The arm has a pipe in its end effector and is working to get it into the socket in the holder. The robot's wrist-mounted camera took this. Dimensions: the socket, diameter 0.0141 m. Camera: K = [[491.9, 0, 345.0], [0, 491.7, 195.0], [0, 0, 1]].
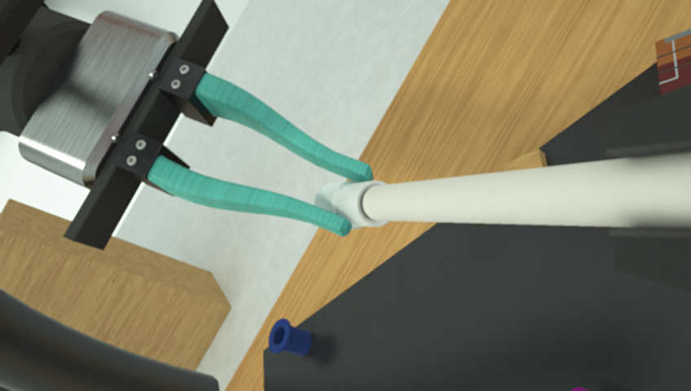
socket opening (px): (376, 203)
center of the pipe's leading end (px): (378, 203)
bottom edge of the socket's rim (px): (377, 220)
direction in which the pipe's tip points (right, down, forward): [-0.42, 0.03, 0.91]
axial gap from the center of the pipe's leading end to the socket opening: 12.1 mm
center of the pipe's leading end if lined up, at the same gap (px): (391, 203)
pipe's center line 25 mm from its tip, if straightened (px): (413, 201)
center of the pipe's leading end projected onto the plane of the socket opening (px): (364, 203)
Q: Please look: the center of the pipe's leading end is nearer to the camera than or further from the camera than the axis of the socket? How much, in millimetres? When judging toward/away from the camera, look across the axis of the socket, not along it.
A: 5.7 mm nearer
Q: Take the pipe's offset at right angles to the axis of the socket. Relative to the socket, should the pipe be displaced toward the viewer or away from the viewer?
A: Away from the viewer
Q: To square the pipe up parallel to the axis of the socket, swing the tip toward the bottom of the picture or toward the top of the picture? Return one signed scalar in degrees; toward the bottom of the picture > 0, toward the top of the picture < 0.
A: 0
